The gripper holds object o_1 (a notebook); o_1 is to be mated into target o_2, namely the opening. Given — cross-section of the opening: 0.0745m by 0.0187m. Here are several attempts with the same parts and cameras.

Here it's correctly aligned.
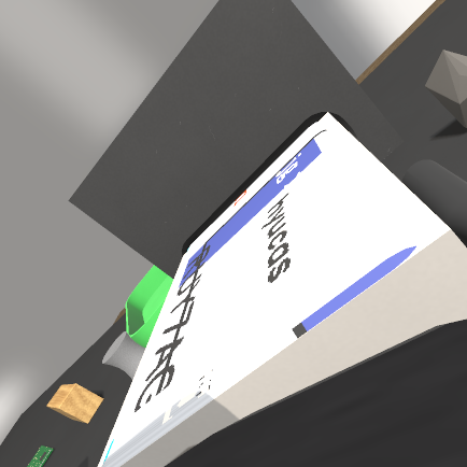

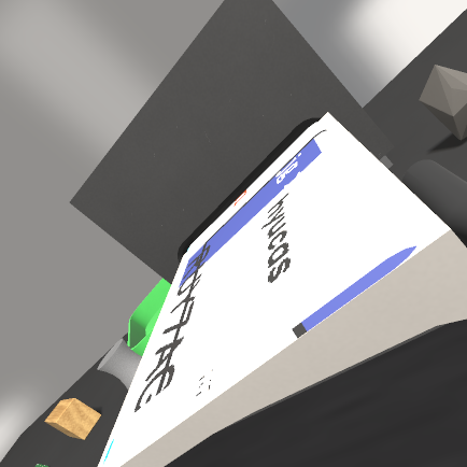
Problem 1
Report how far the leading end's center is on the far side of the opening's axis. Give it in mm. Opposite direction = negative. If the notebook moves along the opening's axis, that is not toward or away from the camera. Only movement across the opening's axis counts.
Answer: -2.2
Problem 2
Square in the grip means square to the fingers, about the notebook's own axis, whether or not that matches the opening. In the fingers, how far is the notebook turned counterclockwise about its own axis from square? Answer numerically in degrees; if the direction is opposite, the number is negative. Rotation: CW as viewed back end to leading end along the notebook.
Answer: 0
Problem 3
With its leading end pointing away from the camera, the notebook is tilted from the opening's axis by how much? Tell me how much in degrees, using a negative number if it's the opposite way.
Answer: -4

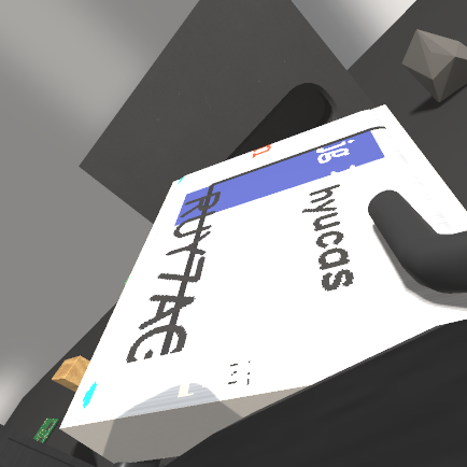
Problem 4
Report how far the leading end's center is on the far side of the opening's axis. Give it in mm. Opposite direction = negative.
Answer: -7.5
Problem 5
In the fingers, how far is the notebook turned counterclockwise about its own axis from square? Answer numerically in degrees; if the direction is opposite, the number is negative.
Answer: -24
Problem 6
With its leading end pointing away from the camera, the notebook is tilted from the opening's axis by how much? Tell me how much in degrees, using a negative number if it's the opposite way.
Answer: -9

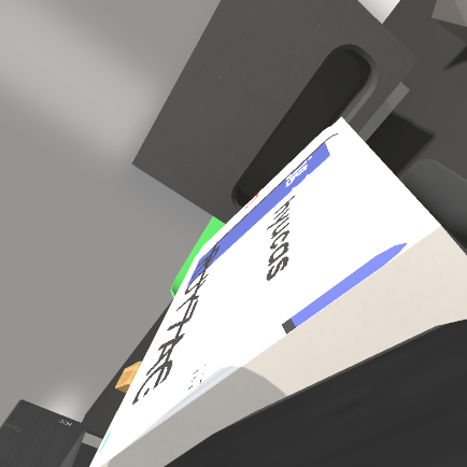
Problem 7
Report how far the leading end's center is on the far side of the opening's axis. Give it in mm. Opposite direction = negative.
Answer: 14.2
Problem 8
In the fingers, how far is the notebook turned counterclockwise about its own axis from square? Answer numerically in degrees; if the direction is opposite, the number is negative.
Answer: 0
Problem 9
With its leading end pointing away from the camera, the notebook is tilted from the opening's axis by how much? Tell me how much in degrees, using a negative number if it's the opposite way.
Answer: 3

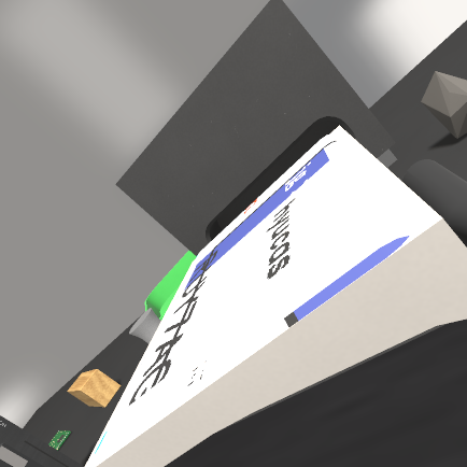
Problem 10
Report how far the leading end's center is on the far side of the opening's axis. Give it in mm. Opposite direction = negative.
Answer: 0.5
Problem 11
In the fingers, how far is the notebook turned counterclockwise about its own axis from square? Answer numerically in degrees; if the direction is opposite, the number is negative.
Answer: -1
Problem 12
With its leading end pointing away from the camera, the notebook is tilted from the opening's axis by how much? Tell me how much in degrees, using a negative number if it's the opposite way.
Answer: 0

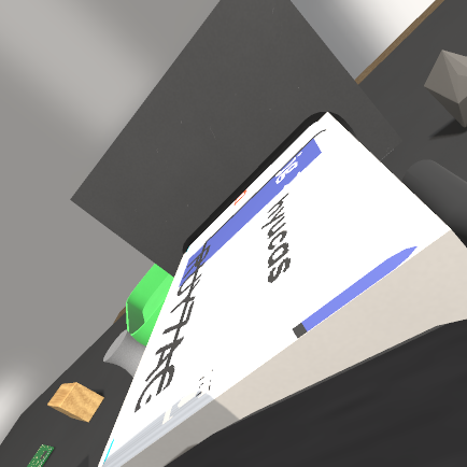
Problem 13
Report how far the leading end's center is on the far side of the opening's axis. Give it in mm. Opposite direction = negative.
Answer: -0.1
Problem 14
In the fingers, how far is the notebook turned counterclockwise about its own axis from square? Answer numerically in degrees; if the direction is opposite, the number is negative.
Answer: 0
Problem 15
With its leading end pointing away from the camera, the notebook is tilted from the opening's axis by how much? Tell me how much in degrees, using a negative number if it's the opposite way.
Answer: 0

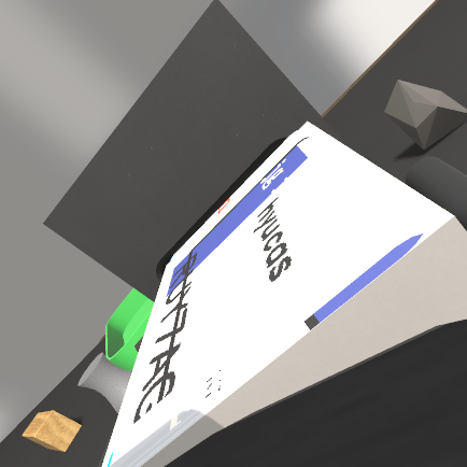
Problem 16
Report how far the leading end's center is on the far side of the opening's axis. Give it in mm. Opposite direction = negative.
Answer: -5.7
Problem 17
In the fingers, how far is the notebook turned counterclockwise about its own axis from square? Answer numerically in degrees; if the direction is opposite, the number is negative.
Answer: -1
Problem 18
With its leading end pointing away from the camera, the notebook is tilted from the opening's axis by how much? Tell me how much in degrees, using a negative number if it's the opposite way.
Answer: -1

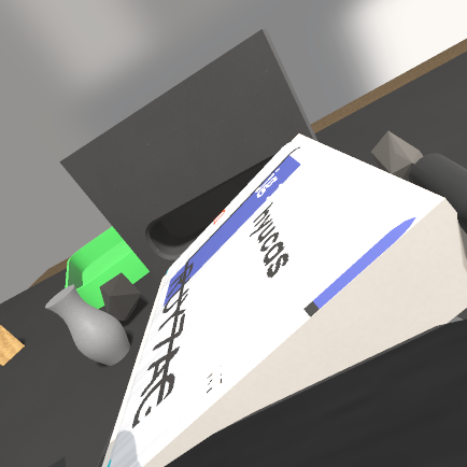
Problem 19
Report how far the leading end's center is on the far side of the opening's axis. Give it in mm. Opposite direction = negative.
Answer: -8.2
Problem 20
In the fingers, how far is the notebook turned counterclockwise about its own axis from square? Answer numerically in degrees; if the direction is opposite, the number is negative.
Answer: 0
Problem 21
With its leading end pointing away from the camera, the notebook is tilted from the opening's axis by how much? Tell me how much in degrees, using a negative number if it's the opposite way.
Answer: 7
